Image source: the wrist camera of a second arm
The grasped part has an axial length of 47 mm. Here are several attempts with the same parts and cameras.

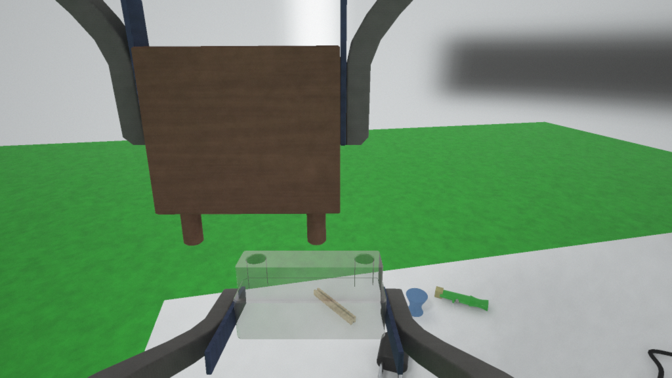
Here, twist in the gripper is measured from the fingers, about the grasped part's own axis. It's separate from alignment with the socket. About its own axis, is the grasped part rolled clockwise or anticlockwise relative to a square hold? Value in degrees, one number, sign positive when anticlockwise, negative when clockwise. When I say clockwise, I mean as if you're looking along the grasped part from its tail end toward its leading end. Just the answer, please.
0

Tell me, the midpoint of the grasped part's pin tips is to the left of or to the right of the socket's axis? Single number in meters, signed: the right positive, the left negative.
-0.0149

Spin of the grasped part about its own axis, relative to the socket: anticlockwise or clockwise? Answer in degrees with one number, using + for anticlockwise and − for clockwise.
0

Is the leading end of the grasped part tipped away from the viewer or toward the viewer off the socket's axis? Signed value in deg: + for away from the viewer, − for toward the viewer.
-3

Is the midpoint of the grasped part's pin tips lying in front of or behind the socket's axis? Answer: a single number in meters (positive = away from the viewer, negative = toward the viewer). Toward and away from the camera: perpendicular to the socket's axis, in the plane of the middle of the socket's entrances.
-0.0067

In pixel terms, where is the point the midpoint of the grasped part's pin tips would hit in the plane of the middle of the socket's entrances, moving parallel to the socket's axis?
[258, 275]

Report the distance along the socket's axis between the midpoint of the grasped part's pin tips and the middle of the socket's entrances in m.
0.0099 m

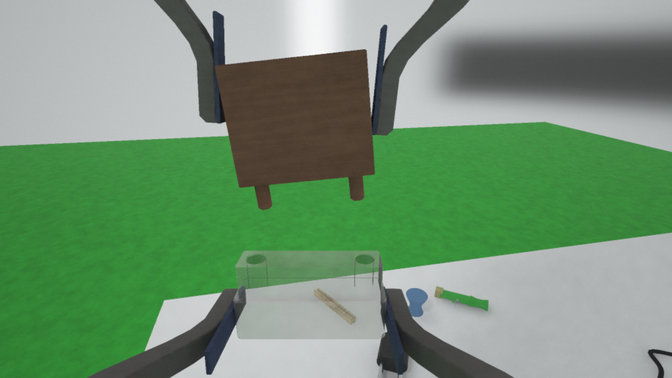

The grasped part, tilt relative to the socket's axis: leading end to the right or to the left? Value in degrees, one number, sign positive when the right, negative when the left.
+6

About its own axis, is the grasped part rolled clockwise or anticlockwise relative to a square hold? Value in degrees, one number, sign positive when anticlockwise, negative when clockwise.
0

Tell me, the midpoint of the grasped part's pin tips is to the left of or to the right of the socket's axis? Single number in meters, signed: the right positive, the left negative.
+0.0008

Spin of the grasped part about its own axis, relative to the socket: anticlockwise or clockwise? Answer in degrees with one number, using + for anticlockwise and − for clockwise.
0

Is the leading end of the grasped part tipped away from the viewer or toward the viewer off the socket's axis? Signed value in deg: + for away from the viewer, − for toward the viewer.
0

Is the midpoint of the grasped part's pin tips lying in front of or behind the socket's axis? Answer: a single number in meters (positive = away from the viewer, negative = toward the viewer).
+0.0205

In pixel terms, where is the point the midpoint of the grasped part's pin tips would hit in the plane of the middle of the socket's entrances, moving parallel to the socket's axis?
[312, 230]

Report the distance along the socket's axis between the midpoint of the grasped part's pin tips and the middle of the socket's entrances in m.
0.0101 m

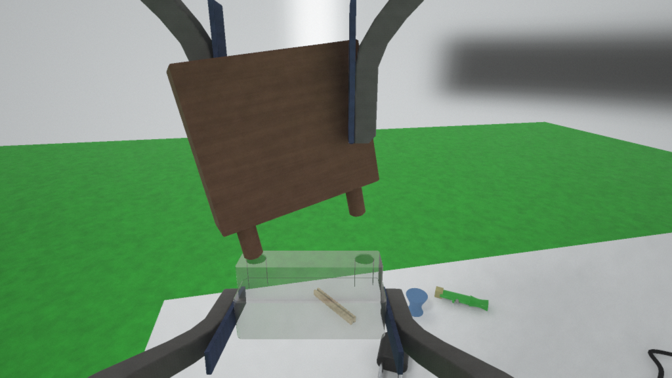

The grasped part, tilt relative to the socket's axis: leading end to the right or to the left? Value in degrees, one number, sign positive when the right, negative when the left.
+11

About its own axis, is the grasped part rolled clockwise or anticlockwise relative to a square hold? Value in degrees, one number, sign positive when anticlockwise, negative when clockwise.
+30

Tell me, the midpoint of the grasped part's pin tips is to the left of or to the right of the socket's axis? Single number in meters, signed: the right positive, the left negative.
0.0000

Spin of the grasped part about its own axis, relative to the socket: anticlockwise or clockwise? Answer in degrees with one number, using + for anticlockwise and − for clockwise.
+30

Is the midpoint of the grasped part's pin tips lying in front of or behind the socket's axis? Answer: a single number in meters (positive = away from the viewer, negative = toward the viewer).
-0.0038

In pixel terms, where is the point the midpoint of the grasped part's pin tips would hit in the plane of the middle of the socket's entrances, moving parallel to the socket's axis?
[310, 265]

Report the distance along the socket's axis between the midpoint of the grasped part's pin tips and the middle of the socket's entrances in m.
0.0100 m

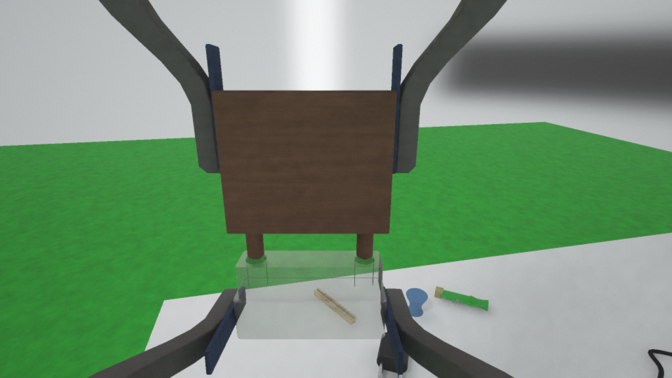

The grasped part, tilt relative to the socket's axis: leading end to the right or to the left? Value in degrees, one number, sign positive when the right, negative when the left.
0

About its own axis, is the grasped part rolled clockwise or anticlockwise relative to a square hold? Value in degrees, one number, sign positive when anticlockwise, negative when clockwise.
0

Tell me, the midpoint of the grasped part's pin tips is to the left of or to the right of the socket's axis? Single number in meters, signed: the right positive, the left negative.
0.0000

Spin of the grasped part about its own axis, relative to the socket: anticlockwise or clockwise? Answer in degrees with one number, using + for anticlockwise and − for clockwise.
0

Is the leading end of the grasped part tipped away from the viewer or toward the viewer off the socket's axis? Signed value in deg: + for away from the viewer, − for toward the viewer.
0

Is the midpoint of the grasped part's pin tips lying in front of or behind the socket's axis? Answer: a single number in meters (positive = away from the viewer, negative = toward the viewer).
0.0000

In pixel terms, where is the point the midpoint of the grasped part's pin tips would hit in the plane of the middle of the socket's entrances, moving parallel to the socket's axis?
[310, 258]

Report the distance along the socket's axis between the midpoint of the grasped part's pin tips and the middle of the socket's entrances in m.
0.0008 m

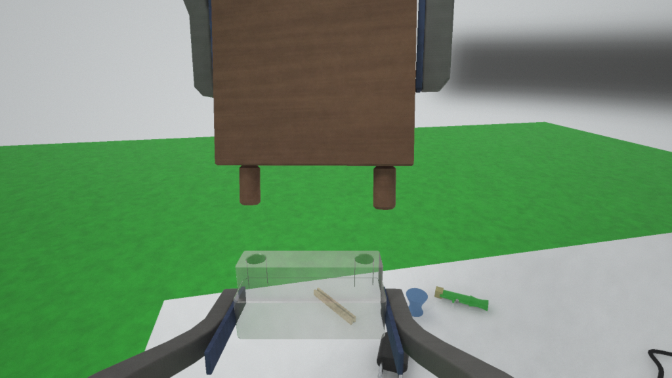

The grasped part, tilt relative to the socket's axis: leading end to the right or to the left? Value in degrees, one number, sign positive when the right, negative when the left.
-1

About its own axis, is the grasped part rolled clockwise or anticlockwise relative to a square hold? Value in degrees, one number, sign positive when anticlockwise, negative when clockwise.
0

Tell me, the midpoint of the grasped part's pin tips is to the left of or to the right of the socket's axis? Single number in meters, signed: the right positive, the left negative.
+0.0013

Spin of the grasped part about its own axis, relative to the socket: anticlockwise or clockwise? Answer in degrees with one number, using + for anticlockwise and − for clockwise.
-13

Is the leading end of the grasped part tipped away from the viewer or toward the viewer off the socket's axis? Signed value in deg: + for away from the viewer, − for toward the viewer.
-13

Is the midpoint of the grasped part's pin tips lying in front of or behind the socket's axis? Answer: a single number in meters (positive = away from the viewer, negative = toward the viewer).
-0.0161

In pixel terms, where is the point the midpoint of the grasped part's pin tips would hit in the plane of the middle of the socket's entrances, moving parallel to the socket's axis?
[315, 290]

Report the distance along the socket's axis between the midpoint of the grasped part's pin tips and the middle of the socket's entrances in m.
0.0225 m

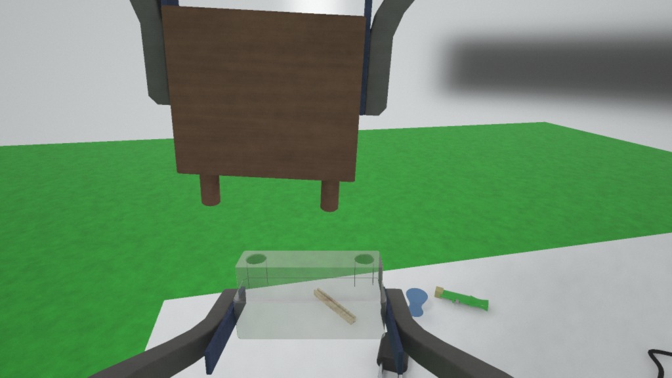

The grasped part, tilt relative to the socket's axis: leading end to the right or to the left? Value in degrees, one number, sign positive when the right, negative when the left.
-3

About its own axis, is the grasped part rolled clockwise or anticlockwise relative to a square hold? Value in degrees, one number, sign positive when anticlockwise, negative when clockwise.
0

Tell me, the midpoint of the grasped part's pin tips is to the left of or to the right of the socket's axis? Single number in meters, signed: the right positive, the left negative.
-0.0107

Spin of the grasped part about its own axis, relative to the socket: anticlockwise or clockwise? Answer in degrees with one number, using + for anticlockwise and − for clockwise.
0

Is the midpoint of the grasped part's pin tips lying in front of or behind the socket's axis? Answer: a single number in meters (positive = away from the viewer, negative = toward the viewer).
-0.0014

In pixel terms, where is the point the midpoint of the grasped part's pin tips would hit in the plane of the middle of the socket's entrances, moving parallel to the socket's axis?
[273, 263]

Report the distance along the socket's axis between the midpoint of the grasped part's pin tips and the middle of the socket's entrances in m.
0.0176 m

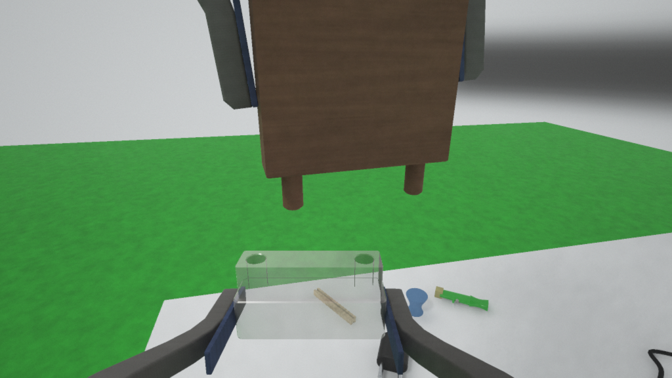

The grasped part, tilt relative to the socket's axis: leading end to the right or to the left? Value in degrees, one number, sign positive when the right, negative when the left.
0

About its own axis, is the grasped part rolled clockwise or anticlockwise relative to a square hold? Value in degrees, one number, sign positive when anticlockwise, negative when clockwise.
+3

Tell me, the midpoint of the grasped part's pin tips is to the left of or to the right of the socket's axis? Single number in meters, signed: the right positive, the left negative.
+0.0127

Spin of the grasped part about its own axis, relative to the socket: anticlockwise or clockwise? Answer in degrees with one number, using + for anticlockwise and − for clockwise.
+17

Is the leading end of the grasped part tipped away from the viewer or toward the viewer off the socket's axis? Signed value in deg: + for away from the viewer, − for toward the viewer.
+4

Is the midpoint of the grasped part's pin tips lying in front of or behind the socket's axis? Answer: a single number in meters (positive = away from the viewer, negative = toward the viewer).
-0.0085

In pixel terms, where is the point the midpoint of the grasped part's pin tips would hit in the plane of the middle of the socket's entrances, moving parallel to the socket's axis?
[354, 273]

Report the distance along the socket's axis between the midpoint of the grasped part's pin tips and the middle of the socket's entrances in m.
0.0216 m

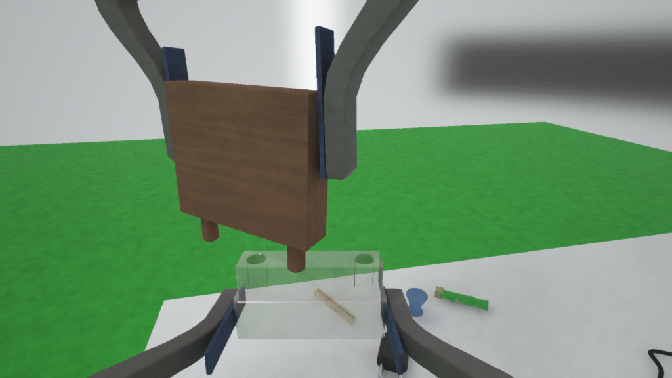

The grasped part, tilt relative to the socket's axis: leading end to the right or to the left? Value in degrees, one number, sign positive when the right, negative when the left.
-2

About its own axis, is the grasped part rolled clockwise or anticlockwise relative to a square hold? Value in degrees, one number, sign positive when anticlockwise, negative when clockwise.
0

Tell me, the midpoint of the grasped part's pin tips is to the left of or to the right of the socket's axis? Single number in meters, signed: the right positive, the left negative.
-0.0173

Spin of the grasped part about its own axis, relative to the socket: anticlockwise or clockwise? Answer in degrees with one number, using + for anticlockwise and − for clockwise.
-27

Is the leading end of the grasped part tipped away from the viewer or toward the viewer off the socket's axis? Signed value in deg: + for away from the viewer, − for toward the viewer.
+3

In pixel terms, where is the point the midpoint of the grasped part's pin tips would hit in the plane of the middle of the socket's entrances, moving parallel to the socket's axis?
[251, 259]

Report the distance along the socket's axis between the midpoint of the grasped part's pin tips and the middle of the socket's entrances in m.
0.0021 m
